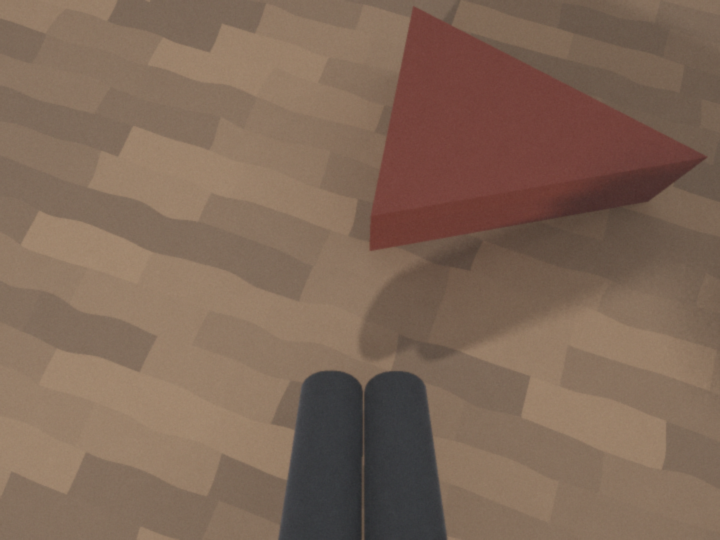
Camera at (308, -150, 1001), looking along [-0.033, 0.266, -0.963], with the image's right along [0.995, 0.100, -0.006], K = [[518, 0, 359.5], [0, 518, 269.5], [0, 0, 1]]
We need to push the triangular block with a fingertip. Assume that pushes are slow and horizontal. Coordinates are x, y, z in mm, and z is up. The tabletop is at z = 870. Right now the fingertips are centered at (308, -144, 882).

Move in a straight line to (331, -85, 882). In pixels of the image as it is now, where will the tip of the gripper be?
(477, 156)

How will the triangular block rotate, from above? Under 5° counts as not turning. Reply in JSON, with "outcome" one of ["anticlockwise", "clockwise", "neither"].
{"outcome": "clockwise"}
